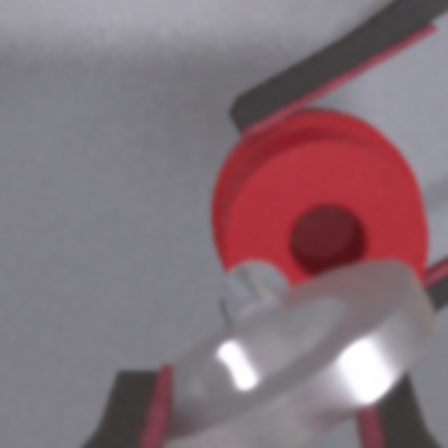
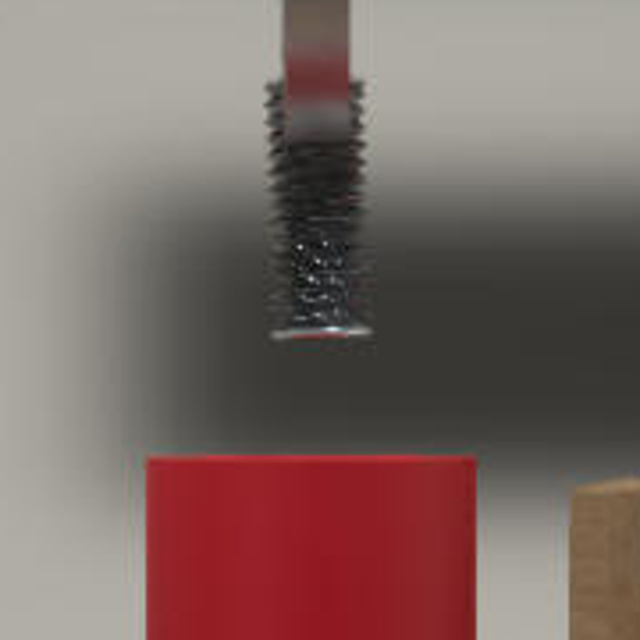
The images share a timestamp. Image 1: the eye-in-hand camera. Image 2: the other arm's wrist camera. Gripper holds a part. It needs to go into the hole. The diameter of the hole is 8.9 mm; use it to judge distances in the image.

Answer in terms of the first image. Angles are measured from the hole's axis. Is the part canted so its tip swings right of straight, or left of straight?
Left
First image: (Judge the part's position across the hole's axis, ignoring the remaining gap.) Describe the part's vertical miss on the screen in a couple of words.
Too far down
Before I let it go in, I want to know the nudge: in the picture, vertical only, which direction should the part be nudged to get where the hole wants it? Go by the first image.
Up
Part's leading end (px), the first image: [254, 294]
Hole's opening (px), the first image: [327, 243]
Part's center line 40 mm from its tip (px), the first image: [291, 403]
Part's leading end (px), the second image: [321, 337]
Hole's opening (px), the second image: [311, 457]
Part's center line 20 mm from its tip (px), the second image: [314, 71]
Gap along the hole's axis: 9.0 mm
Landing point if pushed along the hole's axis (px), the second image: [321, 455]
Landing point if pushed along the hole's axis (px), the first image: [251, 276]
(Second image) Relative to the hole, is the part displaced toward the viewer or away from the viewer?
Away from the viewer
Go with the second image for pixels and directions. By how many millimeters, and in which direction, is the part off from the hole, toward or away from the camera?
9.5 mm away from the camera
